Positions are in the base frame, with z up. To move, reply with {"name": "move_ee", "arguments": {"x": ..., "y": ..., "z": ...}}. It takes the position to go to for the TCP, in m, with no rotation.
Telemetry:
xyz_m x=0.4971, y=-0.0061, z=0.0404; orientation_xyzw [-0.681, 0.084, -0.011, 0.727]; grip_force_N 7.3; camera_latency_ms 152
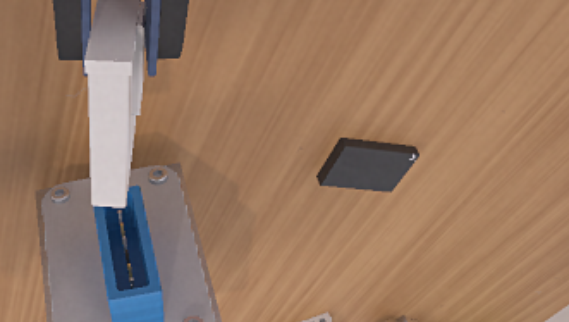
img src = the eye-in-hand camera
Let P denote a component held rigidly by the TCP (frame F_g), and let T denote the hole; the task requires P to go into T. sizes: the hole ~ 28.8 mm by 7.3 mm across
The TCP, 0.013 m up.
{"name": "move_ee", "arguments": {"x": 0.4971, "y": -0.0061, "z": 0.0534}}
